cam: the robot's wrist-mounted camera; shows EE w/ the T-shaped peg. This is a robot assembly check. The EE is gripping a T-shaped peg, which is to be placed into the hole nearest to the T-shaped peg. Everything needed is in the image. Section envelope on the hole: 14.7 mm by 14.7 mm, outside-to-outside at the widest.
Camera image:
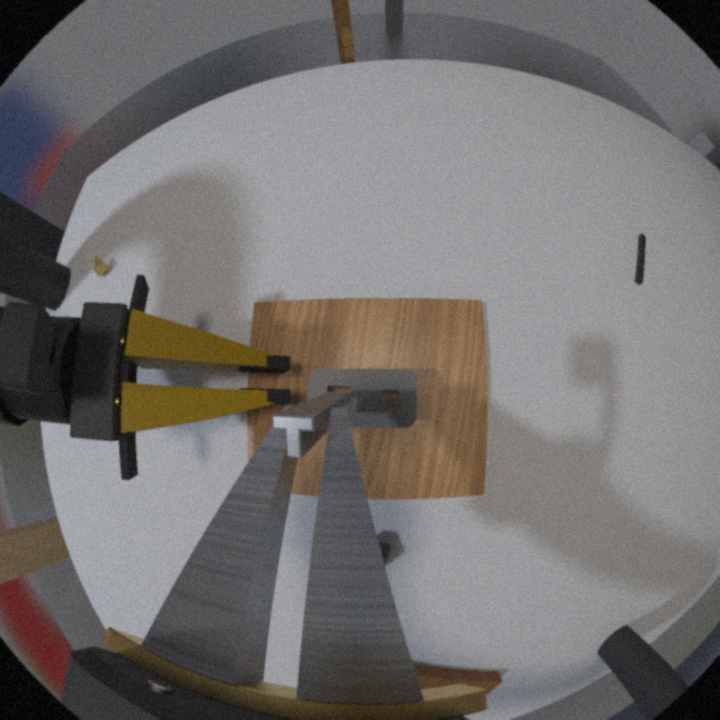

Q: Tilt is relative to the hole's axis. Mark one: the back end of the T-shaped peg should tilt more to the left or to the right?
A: right

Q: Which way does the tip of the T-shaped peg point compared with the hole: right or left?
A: Right

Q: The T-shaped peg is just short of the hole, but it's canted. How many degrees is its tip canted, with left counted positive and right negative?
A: -2°

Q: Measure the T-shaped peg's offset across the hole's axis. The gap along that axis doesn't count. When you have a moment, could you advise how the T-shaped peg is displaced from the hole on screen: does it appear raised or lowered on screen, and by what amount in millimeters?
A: Lowered, 3.8 mm

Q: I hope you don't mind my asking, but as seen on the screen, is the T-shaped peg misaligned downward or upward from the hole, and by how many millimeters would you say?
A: Downward, 3.8 mm

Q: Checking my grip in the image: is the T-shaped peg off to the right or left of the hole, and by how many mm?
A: Right, 2.3 mm

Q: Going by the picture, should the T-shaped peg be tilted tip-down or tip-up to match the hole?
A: tip-down
